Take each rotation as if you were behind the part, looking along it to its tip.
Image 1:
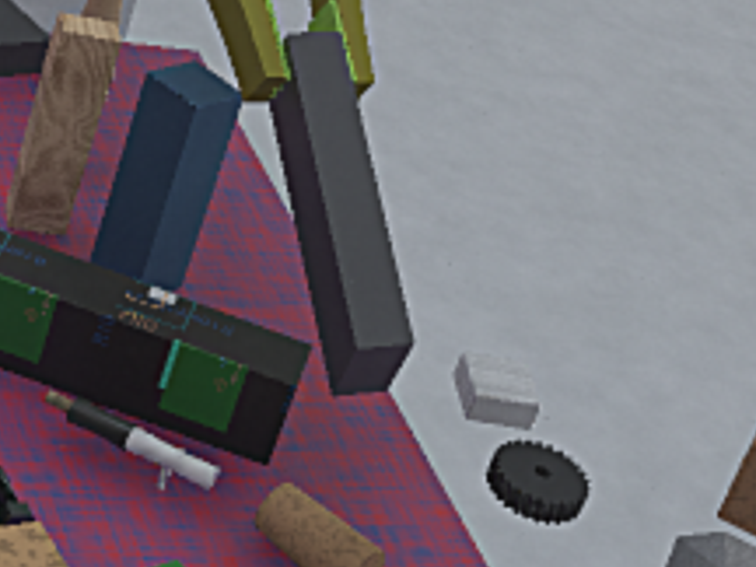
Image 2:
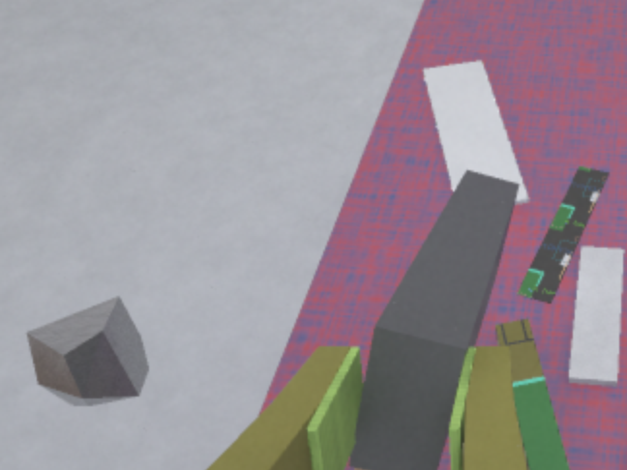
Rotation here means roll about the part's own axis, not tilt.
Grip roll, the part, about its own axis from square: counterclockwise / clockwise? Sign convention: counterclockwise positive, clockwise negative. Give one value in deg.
-15

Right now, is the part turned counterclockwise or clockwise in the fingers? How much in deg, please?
15 degrees clockwise
